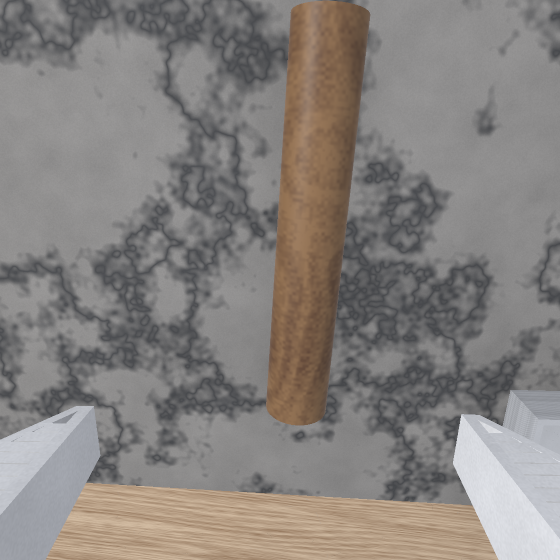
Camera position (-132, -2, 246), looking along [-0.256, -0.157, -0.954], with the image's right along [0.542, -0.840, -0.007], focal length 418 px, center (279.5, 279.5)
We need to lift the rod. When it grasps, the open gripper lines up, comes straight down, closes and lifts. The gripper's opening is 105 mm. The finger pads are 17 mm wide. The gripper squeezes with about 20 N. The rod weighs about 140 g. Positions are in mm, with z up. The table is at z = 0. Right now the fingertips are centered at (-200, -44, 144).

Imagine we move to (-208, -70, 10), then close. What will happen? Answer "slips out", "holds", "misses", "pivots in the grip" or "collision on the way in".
holds
